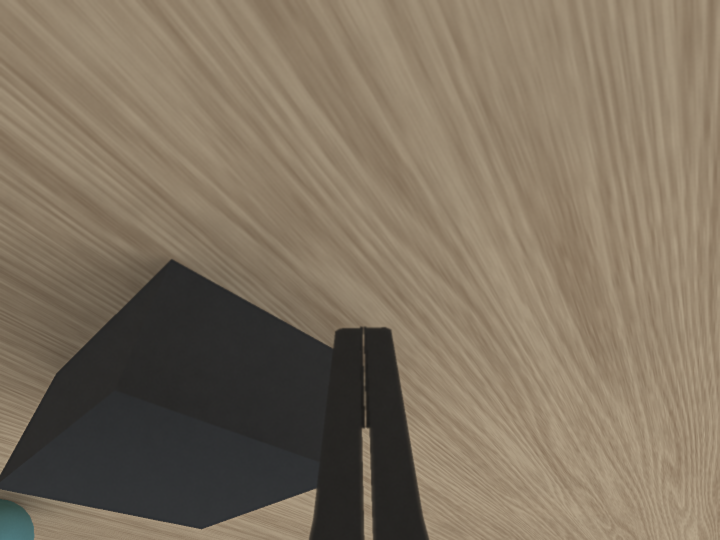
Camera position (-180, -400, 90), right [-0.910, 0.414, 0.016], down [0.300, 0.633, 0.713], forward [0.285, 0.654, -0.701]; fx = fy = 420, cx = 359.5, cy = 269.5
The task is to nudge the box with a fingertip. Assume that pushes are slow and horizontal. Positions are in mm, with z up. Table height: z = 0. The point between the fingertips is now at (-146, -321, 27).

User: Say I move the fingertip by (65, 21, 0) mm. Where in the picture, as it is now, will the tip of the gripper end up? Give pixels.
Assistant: (208, 418)

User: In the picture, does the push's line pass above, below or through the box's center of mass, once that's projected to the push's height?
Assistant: Through it

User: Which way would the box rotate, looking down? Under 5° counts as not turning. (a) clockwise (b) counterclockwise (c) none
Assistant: c
